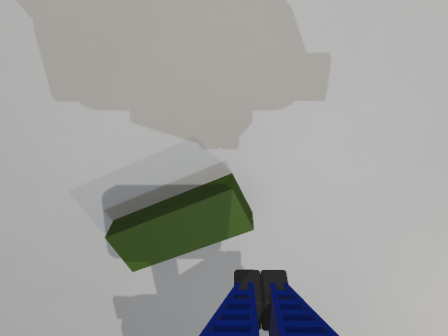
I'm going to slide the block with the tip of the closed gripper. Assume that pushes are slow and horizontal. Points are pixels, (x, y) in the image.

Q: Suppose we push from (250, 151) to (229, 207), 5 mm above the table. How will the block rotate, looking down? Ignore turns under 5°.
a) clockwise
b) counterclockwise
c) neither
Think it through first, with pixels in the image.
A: In the image, it goes mostly down.
The center of mass is at (180, 224).
The push's line passes right of the center of mass.
Pushing down, right of the center of mass, turns it clockwise.
Answer: a
